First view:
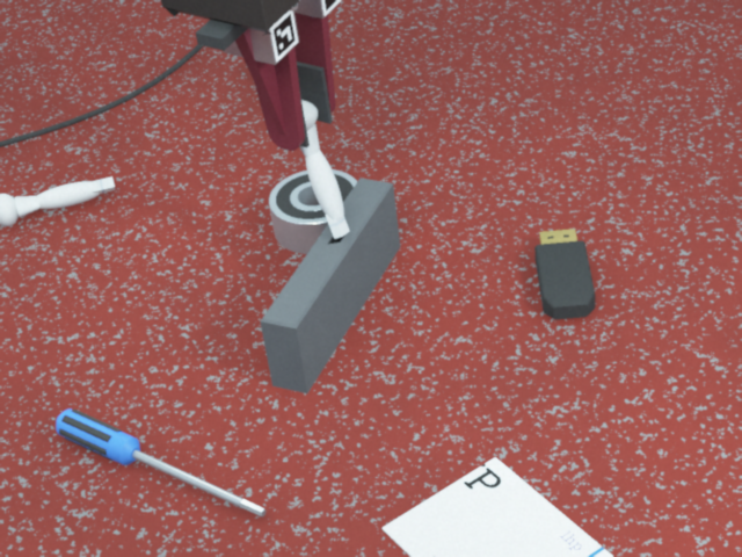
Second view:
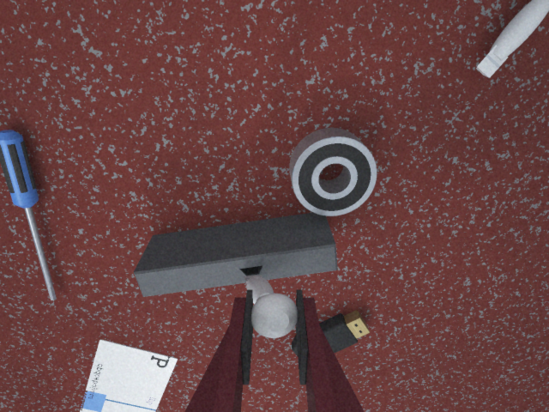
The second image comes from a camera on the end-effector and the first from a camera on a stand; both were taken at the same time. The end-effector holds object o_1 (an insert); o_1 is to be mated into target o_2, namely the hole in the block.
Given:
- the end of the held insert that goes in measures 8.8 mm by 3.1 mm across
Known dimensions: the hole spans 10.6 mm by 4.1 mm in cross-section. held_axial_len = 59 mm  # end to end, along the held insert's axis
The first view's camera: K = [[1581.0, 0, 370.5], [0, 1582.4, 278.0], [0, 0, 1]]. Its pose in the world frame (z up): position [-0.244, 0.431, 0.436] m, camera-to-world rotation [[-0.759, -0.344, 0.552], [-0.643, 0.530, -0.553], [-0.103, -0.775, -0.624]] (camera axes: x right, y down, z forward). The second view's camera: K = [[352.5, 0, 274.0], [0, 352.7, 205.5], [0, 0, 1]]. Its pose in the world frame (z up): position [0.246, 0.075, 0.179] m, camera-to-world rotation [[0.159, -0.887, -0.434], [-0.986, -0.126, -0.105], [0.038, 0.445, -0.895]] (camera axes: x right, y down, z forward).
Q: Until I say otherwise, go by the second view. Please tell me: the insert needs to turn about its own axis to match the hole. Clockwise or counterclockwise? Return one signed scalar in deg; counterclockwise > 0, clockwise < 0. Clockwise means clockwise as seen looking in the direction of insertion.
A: 8
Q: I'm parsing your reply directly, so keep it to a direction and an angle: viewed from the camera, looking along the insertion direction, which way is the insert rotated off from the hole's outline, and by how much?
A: clockwise 8°
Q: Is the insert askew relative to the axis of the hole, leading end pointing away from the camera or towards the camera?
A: Away
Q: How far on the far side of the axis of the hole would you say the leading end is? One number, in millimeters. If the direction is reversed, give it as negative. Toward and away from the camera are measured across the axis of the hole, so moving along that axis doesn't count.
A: 3
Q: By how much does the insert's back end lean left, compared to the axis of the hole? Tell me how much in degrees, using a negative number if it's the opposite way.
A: -9
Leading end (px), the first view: (343, 234)
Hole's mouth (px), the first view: (338, 236)
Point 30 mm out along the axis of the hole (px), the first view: (329, 178)
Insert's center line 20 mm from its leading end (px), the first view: (326, 190)
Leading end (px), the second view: (252, 278)
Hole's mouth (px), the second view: (251, 271)
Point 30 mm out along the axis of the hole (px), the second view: (250, 314)
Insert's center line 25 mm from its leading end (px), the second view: (260, 292)
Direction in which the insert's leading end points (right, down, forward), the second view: [-0.21, -0.04, 0.98]
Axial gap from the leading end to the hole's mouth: 2 mm
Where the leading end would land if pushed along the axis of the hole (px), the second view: (252, 275)
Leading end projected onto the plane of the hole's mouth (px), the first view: (343, 238)
